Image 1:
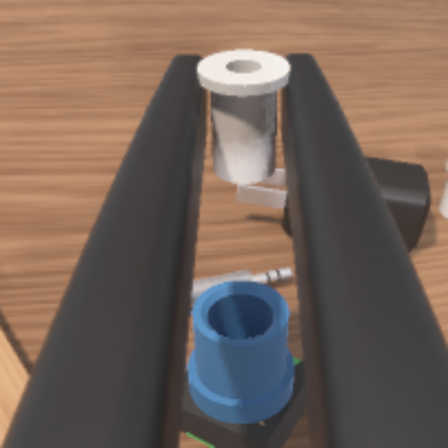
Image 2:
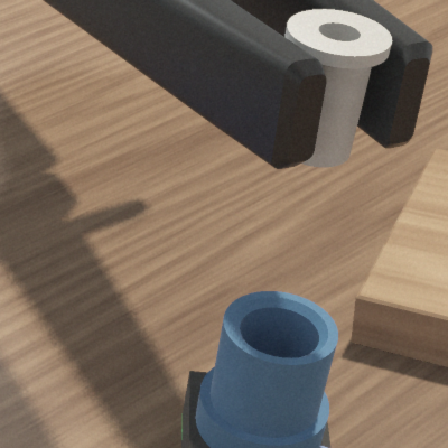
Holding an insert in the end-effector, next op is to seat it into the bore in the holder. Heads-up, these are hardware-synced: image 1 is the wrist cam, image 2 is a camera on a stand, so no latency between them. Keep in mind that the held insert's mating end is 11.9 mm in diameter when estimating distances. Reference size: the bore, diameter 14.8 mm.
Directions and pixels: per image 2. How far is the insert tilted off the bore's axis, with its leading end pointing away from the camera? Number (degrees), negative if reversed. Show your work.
If it were straight, the insert would be seen about 61° from end-on
It's seen about 61° from end-on
Its back end leans 61 - 61 = 0°
Answer: 0
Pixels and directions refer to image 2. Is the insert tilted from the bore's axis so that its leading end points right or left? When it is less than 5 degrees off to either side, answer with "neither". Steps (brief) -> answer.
Leading end at [313, 147]
20 mm back along its center line: [339, 33]
If it were straight, that would be at [339, 33]
The difference has a component of 0.2 px right
At about 6.64 px/mm, that's 0.2 / 6.64 = 0.0 mm
Its back end leans asin(0.0 / 20) = 0° that way
Answer: neither
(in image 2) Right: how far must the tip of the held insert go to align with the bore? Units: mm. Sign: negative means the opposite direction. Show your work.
Leading end at [313, 147], bore at [280, 326]
Gap along the axis ≈ 37.6 mm
Pushed straight in, it lands at [274, 325]
Its miss has a component of 6.1 px left
Scale that way ≈ 5.49 px/mm
Offset = 6.1 / 5.49 = 1.1 mm
Answer: 1.1
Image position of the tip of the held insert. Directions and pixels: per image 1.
[244, 166]
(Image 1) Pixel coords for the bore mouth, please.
[240, 311]
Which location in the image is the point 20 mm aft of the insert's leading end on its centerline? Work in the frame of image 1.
[243, 67]
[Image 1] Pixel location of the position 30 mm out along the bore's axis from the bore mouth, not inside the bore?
[239, 198]
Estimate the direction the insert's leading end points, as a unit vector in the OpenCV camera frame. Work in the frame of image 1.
[0.02, 0.91, 0.42]
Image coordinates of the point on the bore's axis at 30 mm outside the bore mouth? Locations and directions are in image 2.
[311, 188]
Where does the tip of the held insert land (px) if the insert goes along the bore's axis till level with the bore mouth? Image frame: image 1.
[244, 313]
